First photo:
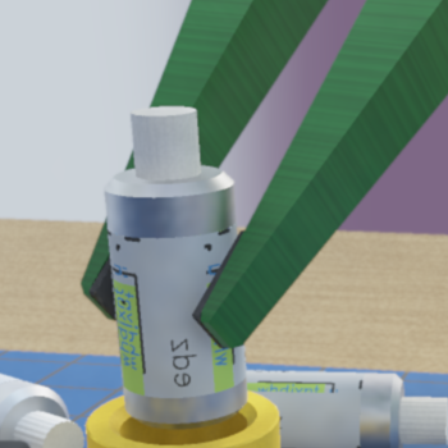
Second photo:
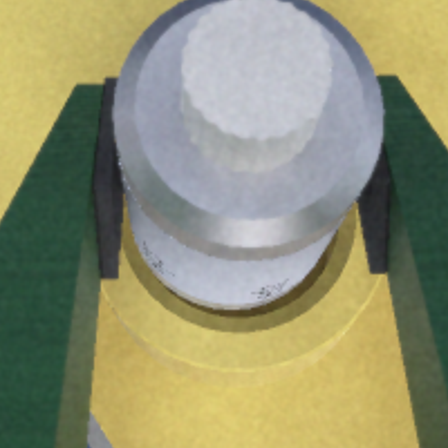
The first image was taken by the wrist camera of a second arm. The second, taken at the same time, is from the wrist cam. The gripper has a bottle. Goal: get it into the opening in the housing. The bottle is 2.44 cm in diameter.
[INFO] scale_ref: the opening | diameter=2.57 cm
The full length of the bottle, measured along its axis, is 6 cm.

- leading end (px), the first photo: (187, 411)
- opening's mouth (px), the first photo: (183, 416)
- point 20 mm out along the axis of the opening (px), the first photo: (178, 323)
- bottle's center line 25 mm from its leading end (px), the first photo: (178, 292)
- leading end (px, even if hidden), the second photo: (229, 210)
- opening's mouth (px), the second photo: (236, 209)
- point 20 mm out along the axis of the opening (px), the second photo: (238, 174)
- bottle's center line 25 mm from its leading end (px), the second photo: (237, 164)
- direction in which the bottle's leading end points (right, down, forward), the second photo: [0.01, 0.38, 0.93]
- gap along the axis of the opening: 1 mm
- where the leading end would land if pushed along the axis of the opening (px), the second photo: (229, 212)
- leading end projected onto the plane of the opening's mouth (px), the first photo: (188, 417)

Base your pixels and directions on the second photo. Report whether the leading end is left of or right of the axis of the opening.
left

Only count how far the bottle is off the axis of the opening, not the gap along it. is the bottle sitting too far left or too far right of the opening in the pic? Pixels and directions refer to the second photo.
too far left

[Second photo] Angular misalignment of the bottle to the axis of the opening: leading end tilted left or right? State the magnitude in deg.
2° left

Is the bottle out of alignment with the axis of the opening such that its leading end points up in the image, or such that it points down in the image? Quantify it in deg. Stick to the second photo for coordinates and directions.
0°

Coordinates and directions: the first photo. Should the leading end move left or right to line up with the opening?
left
